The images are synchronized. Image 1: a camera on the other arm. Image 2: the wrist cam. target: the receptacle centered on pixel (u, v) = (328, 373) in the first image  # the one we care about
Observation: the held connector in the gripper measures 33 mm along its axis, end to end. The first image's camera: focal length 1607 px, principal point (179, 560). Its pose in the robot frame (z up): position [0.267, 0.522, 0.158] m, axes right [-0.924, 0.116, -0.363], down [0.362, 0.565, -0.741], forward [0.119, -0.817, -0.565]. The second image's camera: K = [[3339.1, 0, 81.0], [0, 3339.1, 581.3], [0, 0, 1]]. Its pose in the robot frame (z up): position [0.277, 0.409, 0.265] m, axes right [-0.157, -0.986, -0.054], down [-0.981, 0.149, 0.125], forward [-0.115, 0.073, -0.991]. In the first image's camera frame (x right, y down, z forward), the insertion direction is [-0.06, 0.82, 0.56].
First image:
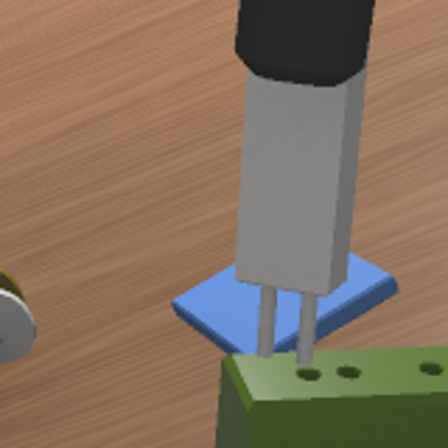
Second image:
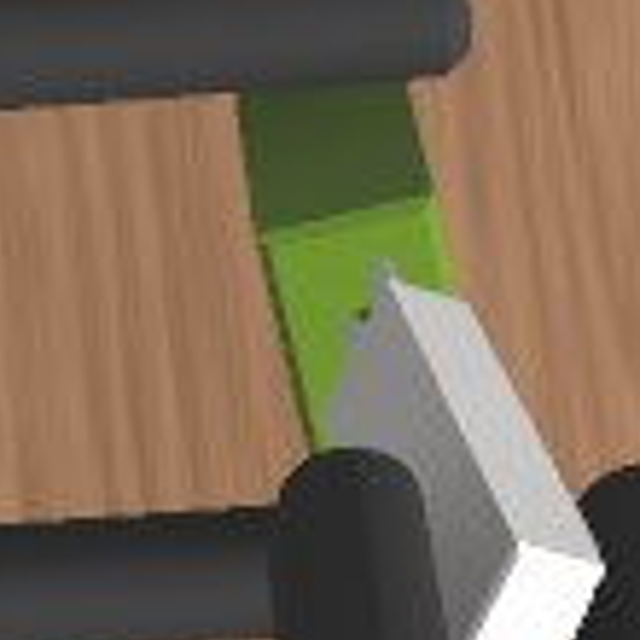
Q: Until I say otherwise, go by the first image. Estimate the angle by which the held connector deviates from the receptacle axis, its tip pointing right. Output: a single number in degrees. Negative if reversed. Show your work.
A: Tip at (284, 358)
20 mm back along its center line: (303, 113)
If it were straight, that would be at (309, 122)
The difference has a component of 6.9 px left
At about 13.12 px/mm, that's 6.9 / 13.12 = 0.5 mm
Its tail end leans asin(0.5 / 20) = 1° that way, so its tip points right
Final answer: 1

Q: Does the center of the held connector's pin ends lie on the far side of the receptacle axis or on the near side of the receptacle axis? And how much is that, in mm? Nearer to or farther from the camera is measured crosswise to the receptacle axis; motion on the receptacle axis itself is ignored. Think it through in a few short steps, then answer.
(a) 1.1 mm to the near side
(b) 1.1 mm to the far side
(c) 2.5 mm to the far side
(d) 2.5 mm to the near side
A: The first image: tip at (284, 358), receptacle at (328, 373)
The second image: tip at (365, 301), receptacle at (376, 354)
Let g be the gap along the axis, d the offset away from the first image's camera, and s the offset to the right in the first image
s ≈ -3.8 mm
In the first image it looks 0.8 mm out along the axis: 0.89 g + 0.46 d + 0.01 s = 0.8
In the second image it looks 0.0 mm across the axis (right is positive): 0.96 d - 0.28 s = 0.0
Solving: g = 1.5 mm, d = -1.1 mm
Final answer: a

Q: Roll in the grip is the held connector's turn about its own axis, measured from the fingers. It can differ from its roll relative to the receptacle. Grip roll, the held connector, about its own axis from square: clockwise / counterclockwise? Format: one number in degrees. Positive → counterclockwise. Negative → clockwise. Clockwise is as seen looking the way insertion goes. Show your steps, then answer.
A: Across its tip, its midline runs from (257, 353) to (311, 364)
Square in the fingers, that would run from (255, 356) to (313, 361)
So it's rolled about 18° clockwise
Final answer: -18

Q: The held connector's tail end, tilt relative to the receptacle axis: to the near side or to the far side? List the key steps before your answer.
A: Tip at (284, 358)
20 mm back along its center line: (303, 113)
If it were straight, that would be at (309, 122)
The difference has a component of 10.0 px to the far side
At about 4.34 px/mm, that's 10.0 / 4.34 = 2.3 mm
Its tail end leans asin(2.3 / 20) = 7° that way, so its tip points to the near side
Final answer: far side

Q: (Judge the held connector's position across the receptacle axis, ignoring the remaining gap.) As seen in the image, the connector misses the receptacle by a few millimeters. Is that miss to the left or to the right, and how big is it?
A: To the left, 3.8 mm

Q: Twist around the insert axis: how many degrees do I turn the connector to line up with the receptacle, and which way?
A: 36°, counterclockwise

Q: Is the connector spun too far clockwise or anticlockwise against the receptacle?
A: clockwise
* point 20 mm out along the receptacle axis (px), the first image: (357, 140)
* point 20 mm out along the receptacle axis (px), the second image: (415, 552)
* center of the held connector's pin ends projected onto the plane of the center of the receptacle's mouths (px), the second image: (363, 288)
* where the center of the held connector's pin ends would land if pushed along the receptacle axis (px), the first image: (282, 374)
